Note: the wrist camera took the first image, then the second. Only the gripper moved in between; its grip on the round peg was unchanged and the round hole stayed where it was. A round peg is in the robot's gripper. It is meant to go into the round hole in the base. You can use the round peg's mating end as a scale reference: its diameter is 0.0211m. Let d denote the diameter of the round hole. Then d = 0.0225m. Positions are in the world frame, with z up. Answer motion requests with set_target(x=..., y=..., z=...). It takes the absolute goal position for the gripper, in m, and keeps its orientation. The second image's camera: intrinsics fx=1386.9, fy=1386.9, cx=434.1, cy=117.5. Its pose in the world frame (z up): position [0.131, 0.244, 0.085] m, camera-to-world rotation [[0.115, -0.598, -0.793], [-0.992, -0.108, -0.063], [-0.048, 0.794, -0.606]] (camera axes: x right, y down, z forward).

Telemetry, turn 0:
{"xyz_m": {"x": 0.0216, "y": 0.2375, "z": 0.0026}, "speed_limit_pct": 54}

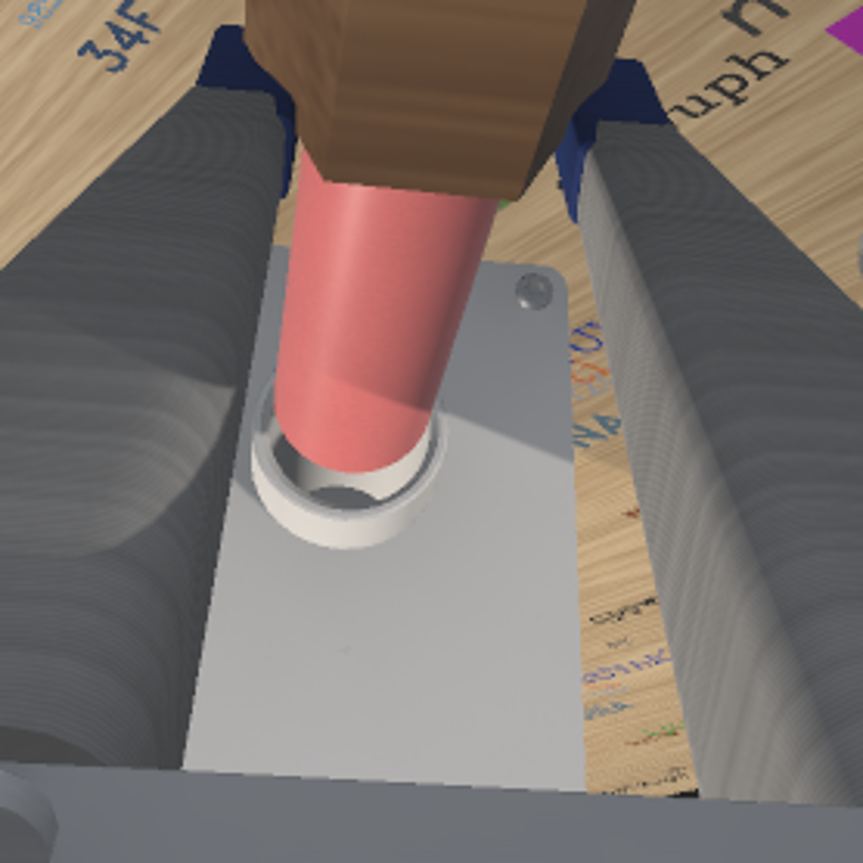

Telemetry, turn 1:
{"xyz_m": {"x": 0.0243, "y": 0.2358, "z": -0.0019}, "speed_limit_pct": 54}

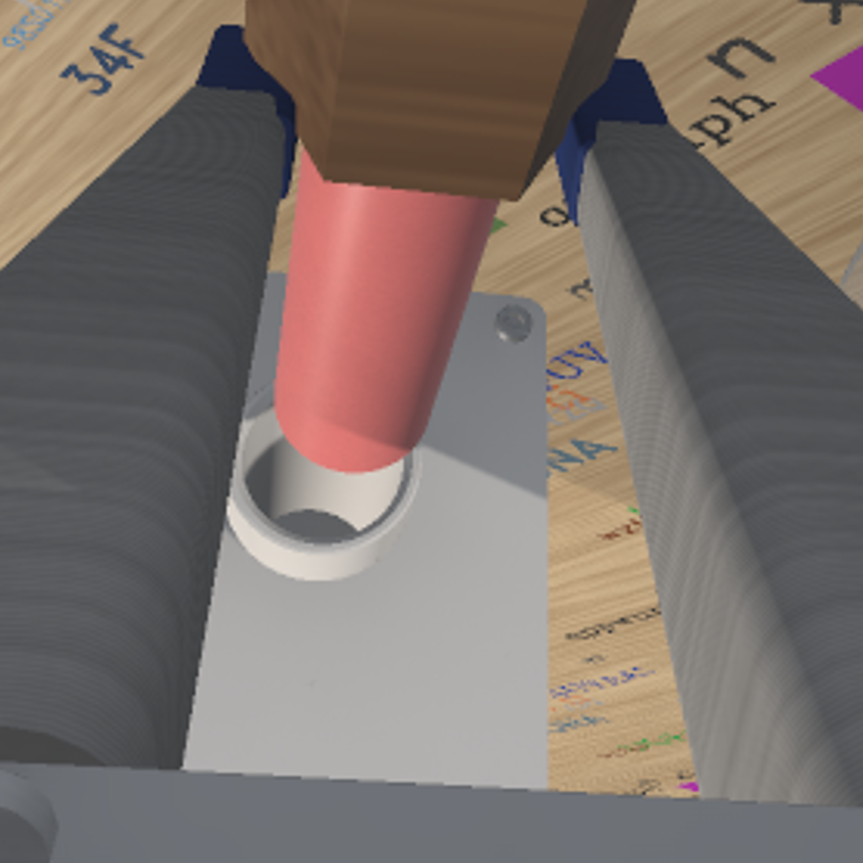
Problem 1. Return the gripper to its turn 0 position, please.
set_target(x=0.0216, y=0.2375, z=0.0026)
